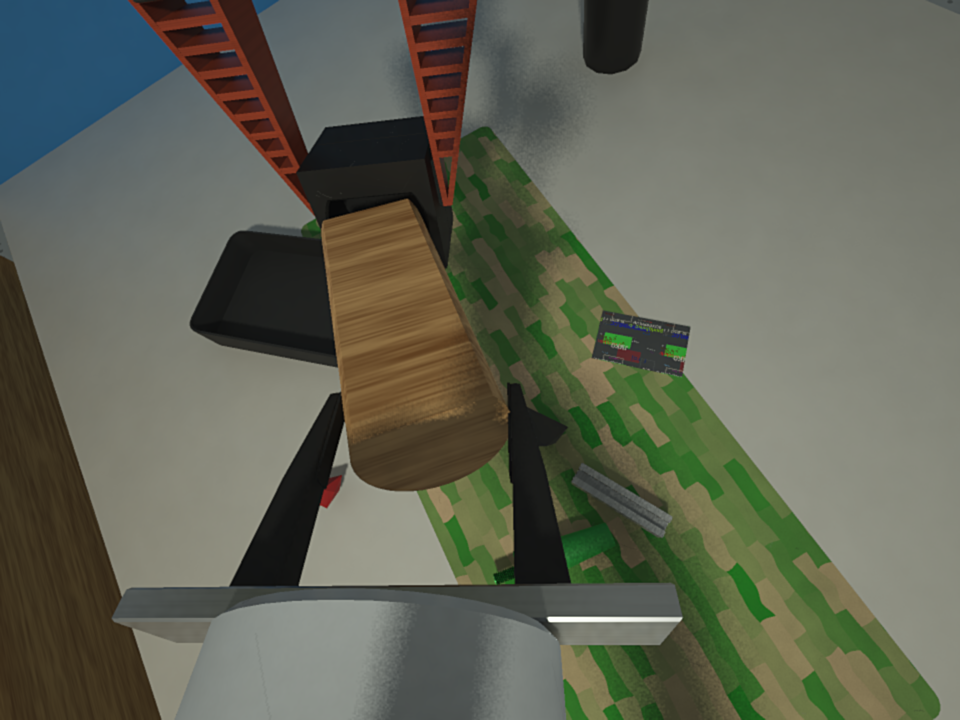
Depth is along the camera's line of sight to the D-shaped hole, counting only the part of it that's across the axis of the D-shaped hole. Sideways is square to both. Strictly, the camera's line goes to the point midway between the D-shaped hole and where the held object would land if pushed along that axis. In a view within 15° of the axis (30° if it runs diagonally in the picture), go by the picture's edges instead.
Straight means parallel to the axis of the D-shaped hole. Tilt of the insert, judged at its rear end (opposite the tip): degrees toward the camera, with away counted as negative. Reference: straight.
11°

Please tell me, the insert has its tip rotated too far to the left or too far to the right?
Too far to the left.

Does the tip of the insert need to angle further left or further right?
Further right
